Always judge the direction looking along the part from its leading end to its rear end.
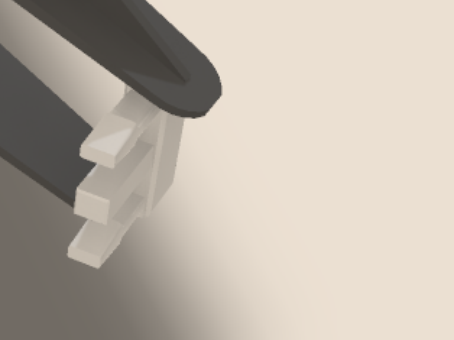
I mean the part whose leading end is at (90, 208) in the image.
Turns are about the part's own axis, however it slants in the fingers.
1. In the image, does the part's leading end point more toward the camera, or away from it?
Toward
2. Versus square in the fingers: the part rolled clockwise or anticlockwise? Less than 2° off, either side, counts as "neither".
Anticlockwise
